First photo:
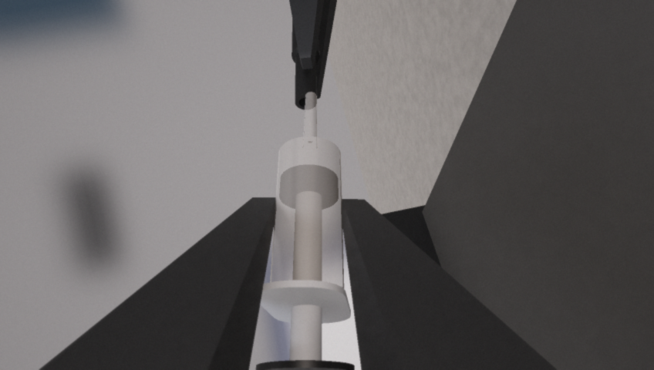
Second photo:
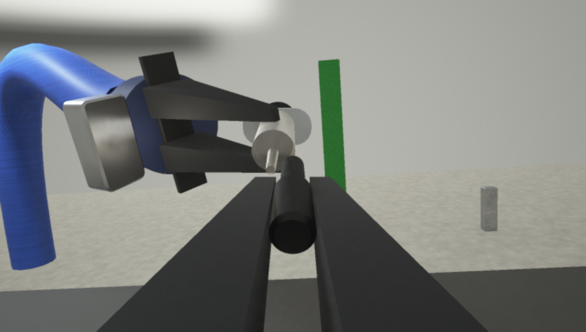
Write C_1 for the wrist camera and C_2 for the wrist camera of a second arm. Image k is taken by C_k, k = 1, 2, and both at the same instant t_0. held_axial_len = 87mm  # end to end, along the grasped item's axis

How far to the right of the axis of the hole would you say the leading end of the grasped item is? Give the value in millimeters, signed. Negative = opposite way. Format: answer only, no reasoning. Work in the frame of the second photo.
-8

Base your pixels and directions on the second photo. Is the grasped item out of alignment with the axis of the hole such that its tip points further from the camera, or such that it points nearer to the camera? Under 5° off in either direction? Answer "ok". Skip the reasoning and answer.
ok

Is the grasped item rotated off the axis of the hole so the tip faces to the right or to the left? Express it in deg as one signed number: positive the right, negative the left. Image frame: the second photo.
0

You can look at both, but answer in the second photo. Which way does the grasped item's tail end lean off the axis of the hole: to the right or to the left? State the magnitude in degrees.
0°

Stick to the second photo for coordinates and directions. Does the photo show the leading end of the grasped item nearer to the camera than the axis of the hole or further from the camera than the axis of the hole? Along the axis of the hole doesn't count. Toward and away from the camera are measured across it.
Further
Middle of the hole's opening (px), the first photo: [305, 102]
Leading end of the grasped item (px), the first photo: [311, 95]
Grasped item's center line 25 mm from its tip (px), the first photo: [309, 155]
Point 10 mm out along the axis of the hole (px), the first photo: [306, 123]
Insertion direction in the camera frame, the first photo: [-0.03, -0.87, 0.50]
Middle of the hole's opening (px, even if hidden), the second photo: [292, 166]
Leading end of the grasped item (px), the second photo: [270, 170]
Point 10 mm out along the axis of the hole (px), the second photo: [292, 158]
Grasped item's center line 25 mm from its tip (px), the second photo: [273, 150]
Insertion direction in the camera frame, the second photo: [0.00, 0.31, -0.95]
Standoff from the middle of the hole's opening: 5 mm
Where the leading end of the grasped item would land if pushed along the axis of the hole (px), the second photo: [269, 174]
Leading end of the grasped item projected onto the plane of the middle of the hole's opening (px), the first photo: [310, 85]
